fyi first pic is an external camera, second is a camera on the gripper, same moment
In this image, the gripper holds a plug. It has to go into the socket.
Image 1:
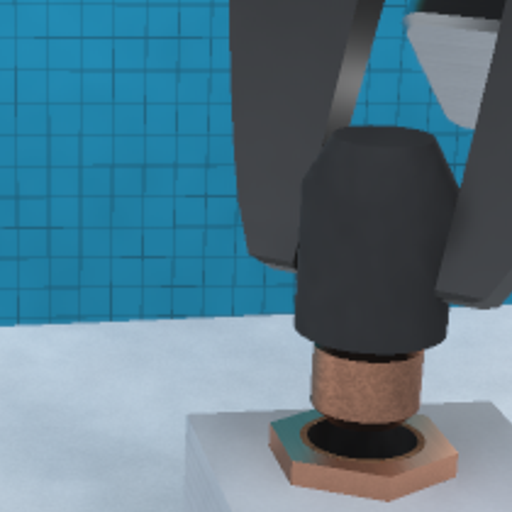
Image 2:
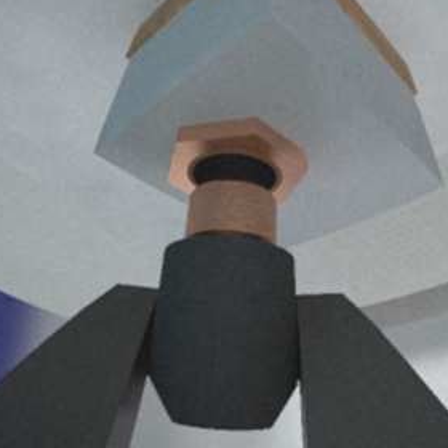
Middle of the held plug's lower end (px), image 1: (363, 417)
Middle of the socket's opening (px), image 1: (362, 437)
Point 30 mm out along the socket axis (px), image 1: (375, 243)
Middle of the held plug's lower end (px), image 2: (233, 192)
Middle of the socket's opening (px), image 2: (234, 177)
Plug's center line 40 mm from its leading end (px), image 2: (222, 412)
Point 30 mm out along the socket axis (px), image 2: (225, 332)
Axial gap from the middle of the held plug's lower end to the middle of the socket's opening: 3 mm
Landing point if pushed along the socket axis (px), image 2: (234, 177)
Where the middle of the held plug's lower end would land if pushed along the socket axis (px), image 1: (362, 437)
